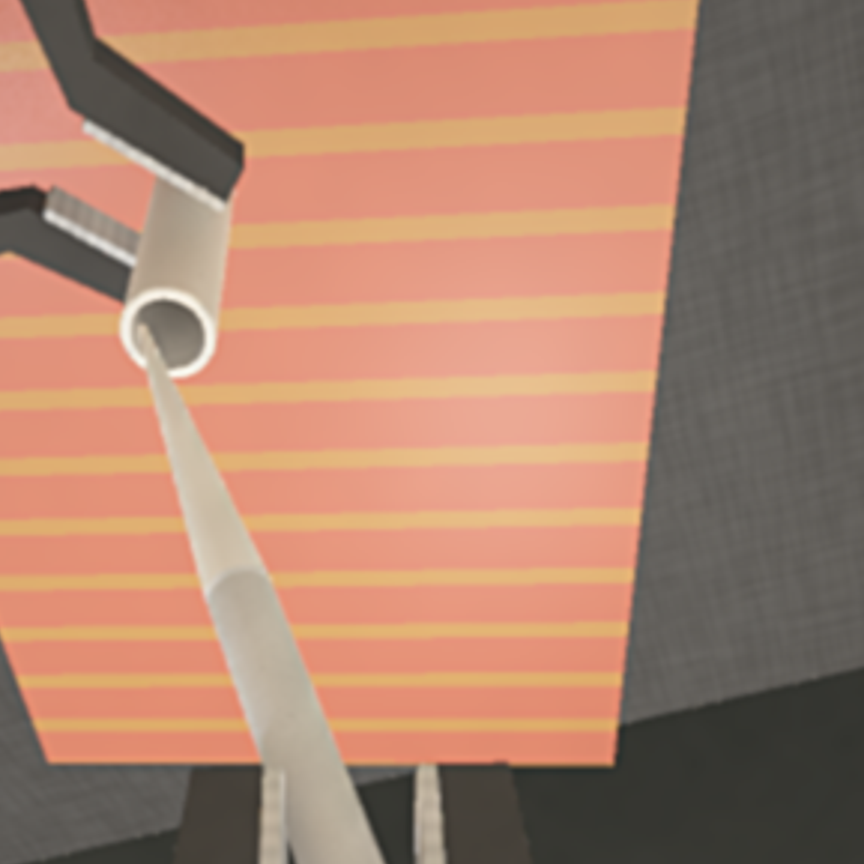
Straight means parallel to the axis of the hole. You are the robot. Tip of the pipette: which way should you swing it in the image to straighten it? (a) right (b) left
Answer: a

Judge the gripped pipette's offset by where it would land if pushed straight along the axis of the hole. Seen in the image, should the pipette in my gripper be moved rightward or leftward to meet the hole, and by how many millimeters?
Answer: Rightward, 3.8 mm

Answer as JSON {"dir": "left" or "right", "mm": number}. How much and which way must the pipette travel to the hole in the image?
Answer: {"dir": "right", "mm": 3.8}

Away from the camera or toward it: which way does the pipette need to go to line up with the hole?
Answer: away
